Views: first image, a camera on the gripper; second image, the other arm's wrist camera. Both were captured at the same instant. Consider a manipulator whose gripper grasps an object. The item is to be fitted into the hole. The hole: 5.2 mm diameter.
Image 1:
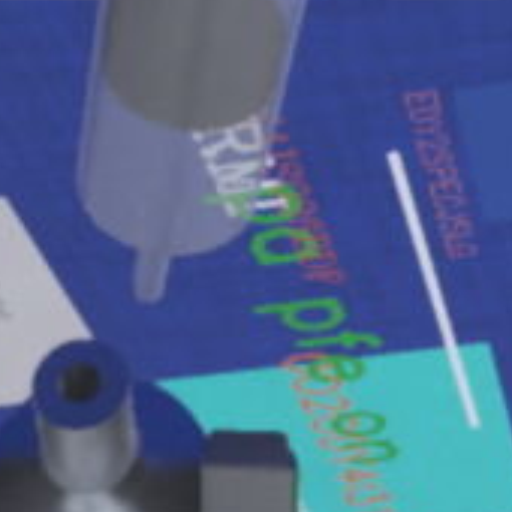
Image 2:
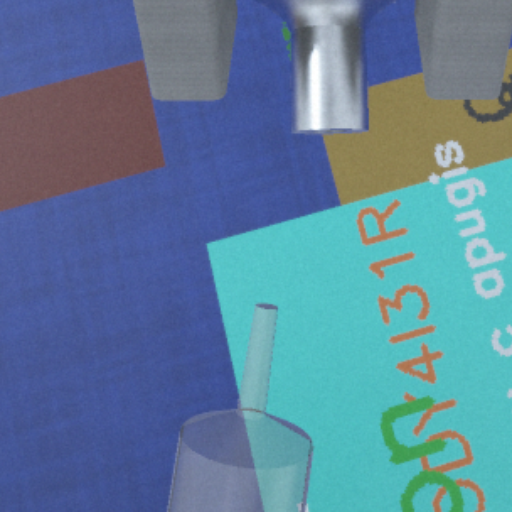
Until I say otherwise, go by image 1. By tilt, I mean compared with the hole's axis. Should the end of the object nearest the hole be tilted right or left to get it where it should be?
right
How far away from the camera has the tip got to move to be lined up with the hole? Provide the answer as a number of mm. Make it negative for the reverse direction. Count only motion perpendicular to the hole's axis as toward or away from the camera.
5
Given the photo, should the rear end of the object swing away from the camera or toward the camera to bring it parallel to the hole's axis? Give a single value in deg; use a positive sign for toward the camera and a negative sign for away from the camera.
3
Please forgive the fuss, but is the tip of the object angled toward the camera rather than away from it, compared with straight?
Yes
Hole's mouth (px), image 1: (80,383)
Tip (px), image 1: (147,289)
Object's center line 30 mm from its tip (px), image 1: (184,89)
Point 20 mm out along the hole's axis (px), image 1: (66,286)
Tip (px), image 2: (266,306)
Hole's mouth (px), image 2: (330,131)
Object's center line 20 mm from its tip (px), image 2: (244,458)
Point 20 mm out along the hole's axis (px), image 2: (332,270)
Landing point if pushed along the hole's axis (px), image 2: (266,131)
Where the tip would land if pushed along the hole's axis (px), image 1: (156,408)
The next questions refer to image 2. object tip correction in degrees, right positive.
-9
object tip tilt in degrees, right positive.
9
